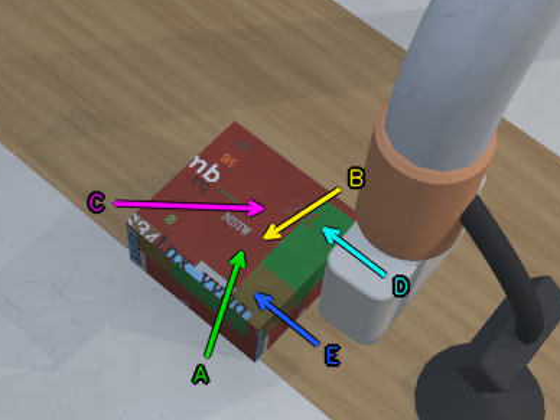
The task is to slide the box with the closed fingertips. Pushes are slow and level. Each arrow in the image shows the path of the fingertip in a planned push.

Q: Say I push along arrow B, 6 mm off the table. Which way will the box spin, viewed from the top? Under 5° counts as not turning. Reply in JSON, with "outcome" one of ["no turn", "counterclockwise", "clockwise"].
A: {"outcome": "no turn"}
